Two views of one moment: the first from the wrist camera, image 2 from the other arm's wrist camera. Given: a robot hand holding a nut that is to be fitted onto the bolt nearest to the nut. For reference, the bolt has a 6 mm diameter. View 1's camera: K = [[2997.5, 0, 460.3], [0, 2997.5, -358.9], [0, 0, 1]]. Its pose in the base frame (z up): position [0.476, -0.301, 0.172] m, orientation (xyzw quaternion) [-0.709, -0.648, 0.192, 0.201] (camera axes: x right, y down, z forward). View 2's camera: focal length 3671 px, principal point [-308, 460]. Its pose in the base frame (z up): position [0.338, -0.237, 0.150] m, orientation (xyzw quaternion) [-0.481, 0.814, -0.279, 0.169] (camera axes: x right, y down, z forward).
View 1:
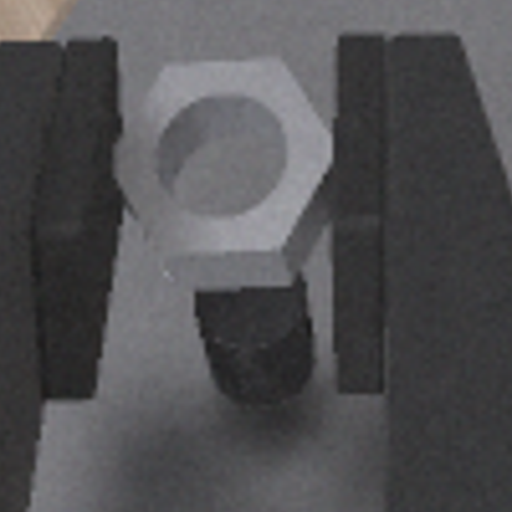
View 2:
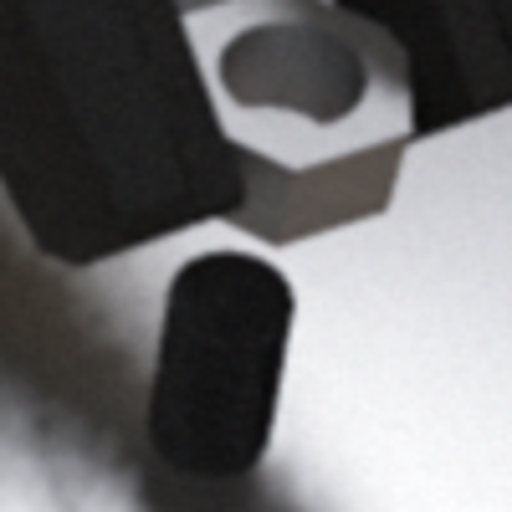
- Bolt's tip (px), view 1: [249, 293]
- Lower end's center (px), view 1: [236, 195]
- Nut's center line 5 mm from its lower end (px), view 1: [222, 156]
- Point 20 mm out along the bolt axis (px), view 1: [218, 139]
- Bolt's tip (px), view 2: [232, 294]
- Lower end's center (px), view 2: [272, 159]
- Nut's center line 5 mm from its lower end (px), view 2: [292, 75]
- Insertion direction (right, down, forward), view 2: [0.01, 0.62, 0.79]
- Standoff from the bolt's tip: 10 mm
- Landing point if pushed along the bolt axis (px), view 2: [245, 314]
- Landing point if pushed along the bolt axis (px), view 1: [250, 270]
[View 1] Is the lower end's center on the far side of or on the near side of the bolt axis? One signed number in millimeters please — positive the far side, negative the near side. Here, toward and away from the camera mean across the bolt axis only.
1
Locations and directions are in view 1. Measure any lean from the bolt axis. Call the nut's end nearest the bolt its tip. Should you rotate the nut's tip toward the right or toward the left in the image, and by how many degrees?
Toward the left, 3°
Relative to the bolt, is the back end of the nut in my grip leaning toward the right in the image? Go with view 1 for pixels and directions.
No
